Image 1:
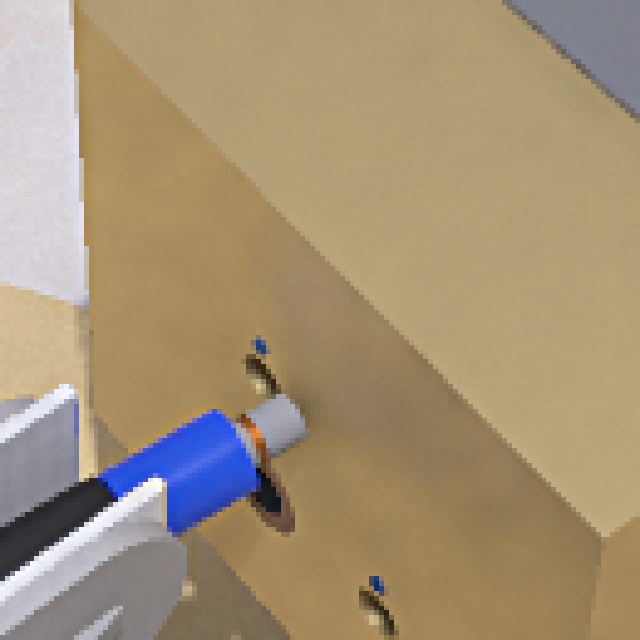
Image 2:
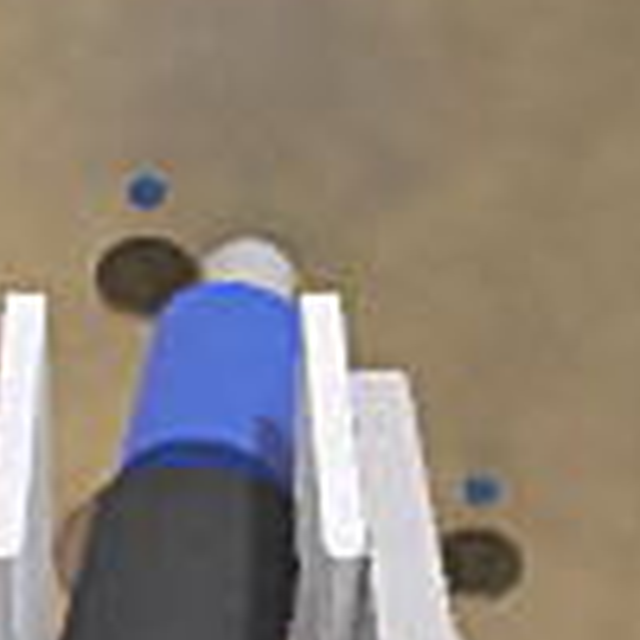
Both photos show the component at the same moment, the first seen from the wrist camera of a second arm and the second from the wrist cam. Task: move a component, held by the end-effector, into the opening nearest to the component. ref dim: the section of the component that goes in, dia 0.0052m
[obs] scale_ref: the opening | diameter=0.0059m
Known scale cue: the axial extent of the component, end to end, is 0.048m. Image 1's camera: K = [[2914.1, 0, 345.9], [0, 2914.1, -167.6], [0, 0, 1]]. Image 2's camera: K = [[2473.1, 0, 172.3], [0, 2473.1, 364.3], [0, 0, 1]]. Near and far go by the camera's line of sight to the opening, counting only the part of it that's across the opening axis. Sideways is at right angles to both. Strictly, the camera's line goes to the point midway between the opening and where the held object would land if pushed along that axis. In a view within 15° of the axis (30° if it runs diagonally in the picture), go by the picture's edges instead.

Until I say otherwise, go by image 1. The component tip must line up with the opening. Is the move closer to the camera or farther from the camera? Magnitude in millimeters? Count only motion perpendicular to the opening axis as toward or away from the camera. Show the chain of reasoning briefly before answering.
Image 1: tip at (293, 415), opening at (262, 379)
Image 2: tip at (250, 277), opening at (147, 281)
Let g be the gap along the axis, d the offset away from image 1's camera, and s the offset downward in image 1
s ≈ 4.7 mm
In image 1 it looks -0.8 mm out along the axis: 0.93 g + 0.36 d = -0.8
In image 2 it looks -0.8 mm out along the axis: 0.51 g + 0.79 d + 0.34 s = -0.8
Solving: g = 0.4 mm, d = -3.3 mm
Answer: Farther, 3.3 mm
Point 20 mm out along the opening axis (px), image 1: (99, 485)
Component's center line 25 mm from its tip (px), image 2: (187, 576)
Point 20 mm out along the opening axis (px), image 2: (127, 493)
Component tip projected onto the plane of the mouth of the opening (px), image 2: (250, 273)
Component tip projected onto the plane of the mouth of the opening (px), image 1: (297, 413)

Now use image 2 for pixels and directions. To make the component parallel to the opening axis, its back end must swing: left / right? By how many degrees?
Right, 6°
